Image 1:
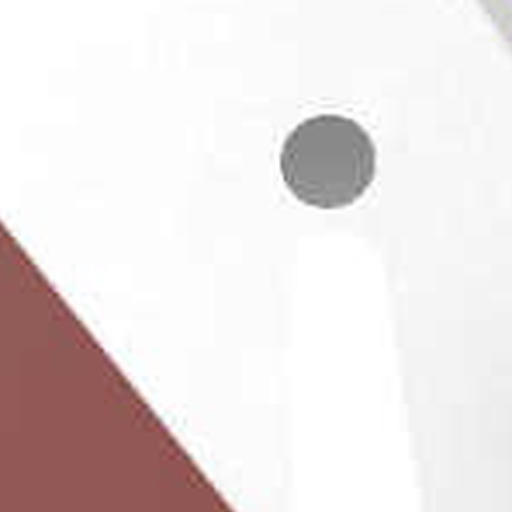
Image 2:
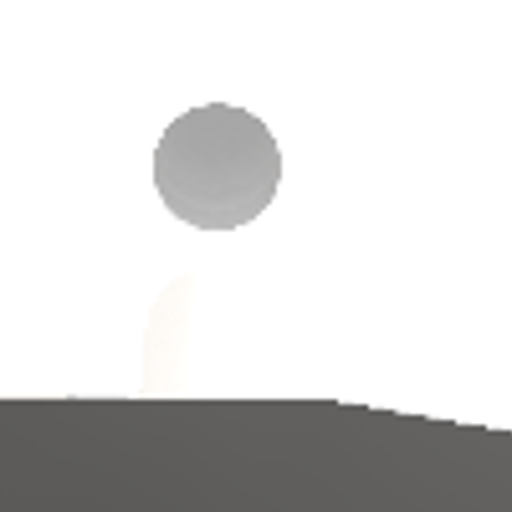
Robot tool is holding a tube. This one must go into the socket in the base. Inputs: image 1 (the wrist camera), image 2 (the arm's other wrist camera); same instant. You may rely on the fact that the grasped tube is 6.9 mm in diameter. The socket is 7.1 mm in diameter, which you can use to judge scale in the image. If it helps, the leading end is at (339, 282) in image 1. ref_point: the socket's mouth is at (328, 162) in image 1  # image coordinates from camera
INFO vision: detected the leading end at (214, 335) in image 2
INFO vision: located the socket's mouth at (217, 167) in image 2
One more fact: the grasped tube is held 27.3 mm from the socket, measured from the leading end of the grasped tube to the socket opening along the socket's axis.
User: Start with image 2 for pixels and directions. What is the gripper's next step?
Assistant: It's lined up and straight, so slide it straight in.
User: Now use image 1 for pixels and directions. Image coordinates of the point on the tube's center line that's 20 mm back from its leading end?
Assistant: (350, 399)
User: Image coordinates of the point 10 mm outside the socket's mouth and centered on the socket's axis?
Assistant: (331, 202)
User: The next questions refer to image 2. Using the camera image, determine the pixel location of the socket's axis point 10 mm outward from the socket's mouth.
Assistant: (216, 224)
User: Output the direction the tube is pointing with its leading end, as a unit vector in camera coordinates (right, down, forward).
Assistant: [0.04, -0.52, 0.85]
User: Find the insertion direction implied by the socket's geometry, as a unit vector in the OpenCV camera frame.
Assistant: [0.03, -0.53, 0.85]
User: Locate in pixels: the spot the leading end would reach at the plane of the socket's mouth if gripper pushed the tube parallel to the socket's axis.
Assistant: (217, 168)
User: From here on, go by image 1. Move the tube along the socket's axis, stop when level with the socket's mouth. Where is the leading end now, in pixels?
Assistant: (328, 161)
